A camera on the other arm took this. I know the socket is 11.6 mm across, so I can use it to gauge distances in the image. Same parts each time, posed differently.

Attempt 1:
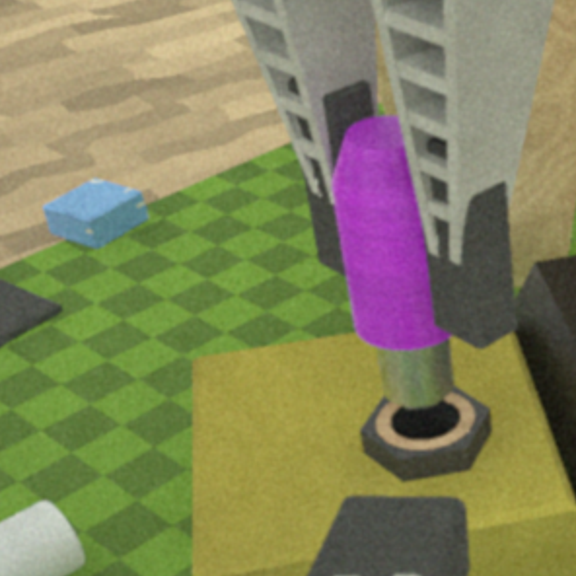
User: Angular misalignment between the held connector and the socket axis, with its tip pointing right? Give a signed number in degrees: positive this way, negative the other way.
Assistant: 0
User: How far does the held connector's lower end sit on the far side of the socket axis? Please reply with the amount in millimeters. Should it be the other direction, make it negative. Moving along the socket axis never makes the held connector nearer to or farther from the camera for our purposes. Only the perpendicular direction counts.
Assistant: -3.4
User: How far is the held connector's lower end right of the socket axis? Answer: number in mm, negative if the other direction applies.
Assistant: -0.3
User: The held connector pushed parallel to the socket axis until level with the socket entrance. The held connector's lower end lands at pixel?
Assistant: (425, 432)
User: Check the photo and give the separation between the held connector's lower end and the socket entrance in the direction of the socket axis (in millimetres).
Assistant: 7.6 mm

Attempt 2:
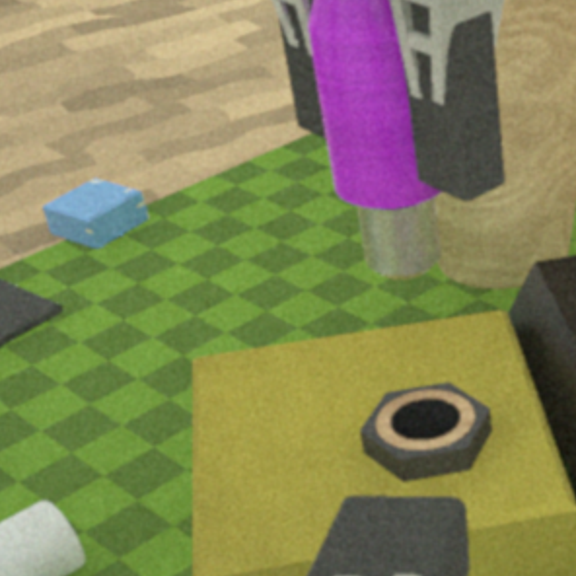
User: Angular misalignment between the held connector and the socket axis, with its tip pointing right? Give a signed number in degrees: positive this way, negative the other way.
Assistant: 0
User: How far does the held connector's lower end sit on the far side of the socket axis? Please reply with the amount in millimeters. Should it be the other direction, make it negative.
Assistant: 0.0
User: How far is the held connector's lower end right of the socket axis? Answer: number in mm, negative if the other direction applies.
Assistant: 0.0
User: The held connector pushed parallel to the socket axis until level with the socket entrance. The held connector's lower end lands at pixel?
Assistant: (425, 419)
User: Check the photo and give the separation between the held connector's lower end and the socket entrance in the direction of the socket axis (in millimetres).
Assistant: 28.8 mm
